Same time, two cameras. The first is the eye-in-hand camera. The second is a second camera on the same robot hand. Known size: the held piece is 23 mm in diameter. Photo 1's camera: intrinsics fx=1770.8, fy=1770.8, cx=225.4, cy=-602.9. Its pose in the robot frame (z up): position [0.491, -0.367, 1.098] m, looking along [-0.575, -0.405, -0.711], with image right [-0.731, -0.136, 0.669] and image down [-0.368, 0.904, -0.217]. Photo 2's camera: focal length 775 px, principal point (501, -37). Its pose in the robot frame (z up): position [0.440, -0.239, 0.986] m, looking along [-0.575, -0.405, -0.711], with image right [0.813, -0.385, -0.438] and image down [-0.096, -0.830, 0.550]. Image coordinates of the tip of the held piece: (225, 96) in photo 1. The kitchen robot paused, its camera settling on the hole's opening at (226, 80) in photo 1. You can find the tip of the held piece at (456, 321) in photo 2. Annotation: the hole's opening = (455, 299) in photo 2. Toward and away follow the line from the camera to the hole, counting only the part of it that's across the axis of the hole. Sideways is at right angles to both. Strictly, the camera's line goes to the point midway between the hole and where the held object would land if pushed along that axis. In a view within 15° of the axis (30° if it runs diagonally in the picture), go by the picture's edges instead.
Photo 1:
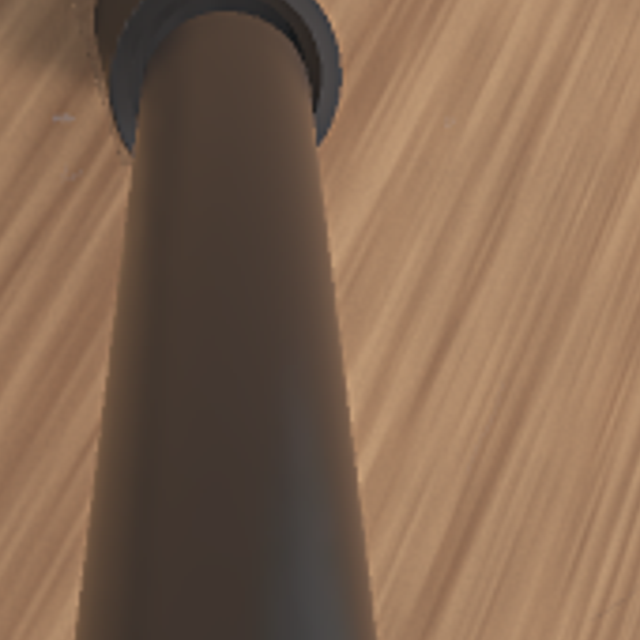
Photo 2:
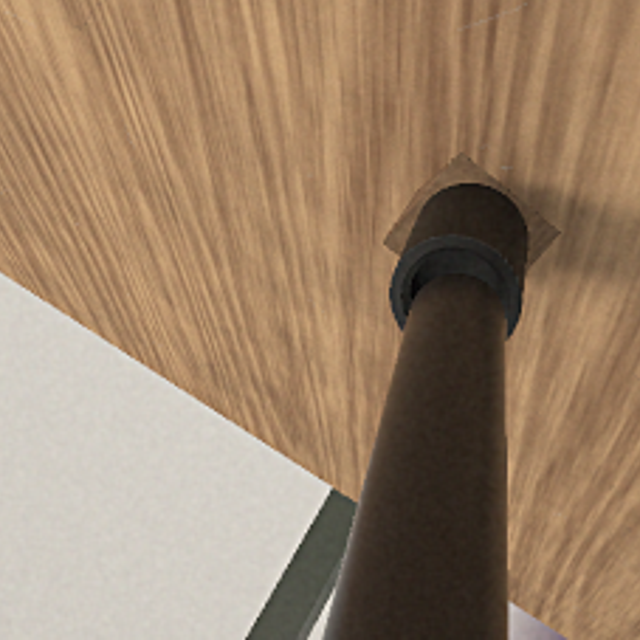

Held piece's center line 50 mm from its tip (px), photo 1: (225, 280)
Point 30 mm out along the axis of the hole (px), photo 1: (259, 159)
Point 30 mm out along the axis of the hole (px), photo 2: (434, 378)
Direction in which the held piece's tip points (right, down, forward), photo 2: [0.00, 0.00, 1.00]
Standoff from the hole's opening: 9.4 mm
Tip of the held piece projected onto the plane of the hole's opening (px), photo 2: (462, 299)
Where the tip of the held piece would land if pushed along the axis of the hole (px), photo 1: (216, 73)
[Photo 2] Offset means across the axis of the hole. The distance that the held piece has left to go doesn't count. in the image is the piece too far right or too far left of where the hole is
too far right
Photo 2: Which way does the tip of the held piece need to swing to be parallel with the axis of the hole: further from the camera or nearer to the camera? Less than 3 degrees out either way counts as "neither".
Nearer
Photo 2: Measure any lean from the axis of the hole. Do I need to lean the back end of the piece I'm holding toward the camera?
No.
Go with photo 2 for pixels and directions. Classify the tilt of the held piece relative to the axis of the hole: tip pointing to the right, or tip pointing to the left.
Left
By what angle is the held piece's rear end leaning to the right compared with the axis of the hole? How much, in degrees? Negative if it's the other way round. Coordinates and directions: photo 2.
2.9
